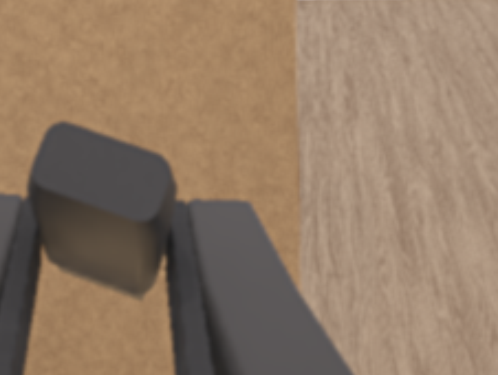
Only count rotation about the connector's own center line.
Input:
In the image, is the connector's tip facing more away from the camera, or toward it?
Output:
Away
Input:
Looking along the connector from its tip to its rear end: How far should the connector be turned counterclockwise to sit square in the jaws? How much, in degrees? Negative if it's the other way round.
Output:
-18.6
